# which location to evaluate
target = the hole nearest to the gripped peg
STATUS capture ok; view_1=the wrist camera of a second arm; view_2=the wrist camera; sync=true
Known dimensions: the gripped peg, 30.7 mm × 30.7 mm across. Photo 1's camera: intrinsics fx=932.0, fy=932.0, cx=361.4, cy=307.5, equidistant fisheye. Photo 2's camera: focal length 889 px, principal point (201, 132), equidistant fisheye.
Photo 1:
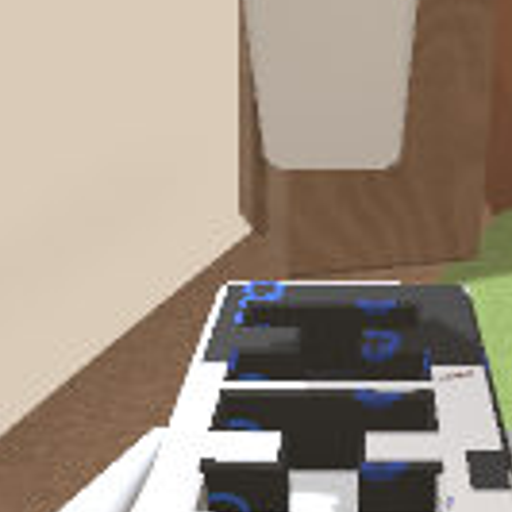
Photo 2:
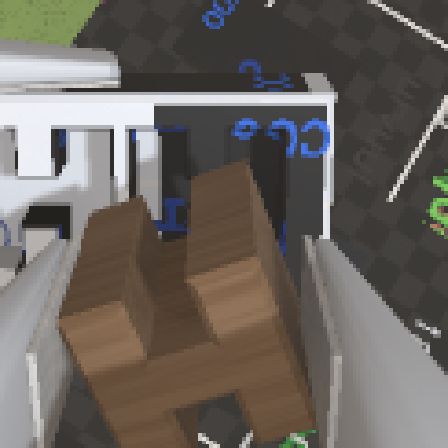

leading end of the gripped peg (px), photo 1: (351, 239)
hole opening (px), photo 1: (331, 336)
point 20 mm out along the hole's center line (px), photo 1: (329, 226)
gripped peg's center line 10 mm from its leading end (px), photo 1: (353, 180)
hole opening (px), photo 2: (207, 203)
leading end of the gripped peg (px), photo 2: (196, 255)
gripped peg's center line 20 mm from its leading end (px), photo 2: (194, 304)
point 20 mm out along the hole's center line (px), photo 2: (206, 240)
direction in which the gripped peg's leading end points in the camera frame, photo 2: [0.01, -0.29, 0.96]
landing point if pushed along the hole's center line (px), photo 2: (198, 220)
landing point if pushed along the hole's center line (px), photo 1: (352, 341)

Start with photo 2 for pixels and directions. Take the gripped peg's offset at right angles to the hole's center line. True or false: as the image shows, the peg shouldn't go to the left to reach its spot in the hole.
True

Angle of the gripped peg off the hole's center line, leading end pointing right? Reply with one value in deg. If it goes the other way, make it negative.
0

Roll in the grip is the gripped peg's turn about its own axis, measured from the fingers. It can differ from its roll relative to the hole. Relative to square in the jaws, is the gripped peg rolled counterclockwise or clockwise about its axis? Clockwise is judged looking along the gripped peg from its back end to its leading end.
counterclockwise

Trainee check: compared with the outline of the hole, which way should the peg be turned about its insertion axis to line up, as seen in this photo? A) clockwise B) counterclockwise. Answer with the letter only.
A

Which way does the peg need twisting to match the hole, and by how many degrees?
Clockwise, 20°

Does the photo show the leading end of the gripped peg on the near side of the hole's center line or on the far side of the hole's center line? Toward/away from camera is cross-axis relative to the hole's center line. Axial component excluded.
far side

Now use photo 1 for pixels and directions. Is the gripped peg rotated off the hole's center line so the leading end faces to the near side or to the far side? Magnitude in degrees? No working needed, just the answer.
0°
